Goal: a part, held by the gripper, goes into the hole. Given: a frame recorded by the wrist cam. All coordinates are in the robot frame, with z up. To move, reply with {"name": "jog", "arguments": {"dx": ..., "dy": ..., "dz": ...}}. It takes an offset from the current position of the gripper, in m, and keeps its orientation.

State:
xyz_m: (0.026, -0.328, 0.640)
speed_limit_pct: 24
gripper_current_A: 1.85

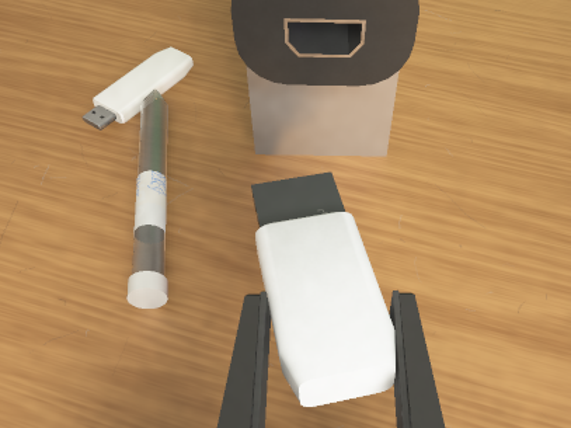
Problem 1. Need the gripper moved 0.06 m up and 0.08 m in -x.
{"name": "jog", "arguments": {"dx": -0.080, "dy": 0.000, "dz": 0.060}}
